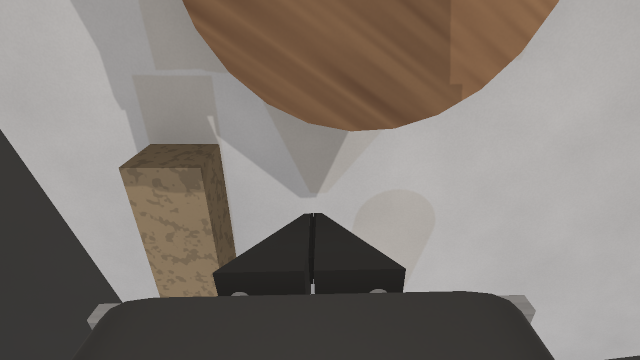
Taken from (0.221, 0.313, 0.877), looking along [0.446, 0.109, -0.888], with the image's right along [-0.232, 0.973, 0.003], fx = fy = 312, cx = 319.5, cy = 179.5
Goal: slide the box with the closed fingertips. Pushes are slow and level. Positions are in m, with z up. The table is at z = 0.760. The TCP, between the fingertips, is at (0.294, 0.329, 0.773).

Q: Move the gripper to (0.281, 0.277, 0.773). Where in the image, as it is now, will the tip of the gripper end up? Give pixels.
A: (185, 170)

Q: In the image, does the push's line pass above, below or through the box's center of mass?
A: Above it

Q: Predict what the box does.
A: It slides, and turns counterclockwise by about 30° (seen from above).
